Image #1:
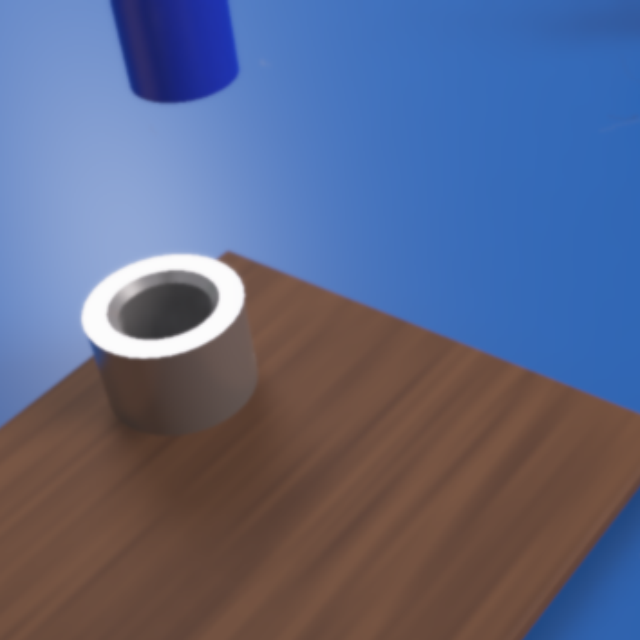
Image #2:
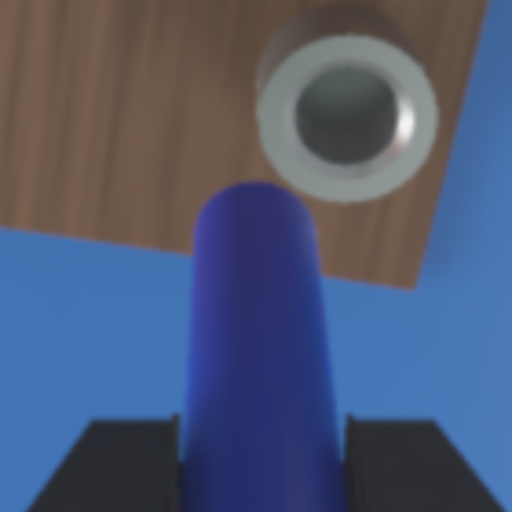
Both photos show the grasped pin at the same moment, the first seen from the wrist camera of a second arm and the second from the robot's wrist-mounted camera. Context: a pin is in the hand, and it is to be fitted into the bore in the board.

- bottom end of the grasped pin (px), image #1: [184, 75]
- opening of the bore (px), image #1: [162, 303]
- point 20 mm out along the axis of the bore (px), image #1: [134, 192]
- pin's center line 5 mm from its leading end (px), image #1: [176, 37]
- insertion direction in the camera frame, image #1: [0.11, 0.71, 0.69]
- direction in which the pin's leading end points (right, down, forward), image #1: [0.11, 0.71, 0.69]
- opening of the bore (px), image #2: [348, 120]
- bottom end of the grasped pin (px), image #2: [255, 237]
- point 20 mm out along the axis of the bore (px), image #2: [359, 175]
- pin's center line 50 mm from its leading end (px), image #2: [263, 491]
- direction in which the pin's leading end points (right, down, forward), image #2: [0.00, -0.55, 0.83]
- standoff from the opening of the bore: 40.2 mm
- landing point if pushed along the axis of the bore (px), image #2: [250, 116]
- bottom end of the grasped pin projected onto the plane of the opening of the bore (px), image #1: [234, 326]
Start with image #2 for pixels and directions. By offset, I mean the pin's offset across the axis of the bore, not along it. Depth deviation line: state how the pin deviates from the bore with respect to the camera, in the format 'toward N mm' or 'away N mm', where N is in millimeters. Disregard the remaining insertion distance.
toward 2.3 mm
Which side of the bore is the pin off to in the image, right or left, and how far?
Left, 13.3 mm
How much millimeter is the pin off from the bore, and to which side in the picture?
13.3 mm to the left
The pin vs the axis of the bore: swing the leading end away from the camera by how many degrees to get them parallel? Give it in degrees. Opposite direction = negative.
+0.2
